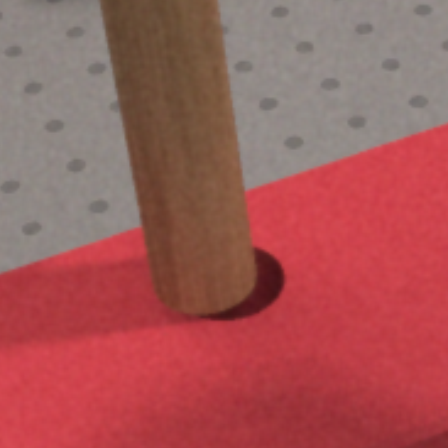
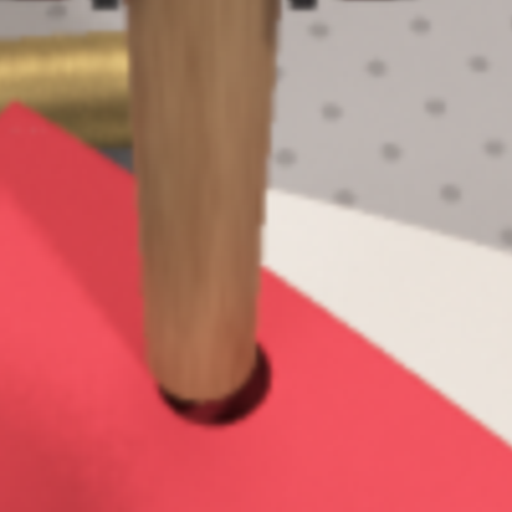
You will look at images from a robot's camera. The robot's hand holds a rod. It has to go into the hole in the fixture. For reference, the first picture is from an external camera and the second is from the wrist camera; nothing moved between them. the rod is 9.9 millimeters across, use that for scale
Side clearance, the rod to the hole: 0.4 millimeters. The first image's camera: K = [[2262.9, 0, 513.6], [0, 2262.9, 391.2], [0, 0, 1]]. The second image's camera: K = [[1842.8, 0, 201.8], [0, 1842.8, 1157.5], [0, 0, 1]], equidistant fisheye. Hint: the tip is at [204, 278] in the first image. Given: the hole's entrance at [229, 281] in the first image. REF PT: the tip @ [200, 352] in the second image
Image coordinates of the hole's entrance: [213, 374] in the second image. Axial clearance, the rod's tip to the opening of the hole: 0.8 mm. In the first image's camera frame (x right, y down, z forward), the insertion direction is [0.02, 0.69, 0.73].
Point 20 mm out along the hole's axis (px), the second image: [215, 275]
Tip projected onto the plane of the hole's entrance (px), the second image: [200, 355]
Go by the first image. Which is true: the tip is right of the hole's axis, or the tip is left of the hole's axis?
Left
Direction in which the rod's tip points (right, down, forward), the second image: [0.00, 0.00, 1.00]
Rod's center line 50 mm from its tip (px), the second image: [202, 43]
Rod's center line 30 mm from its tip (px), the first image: [162, 23]
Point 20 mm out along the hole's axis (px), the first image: [204, 119]
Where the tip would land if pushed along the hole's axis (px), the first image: [205, 284]
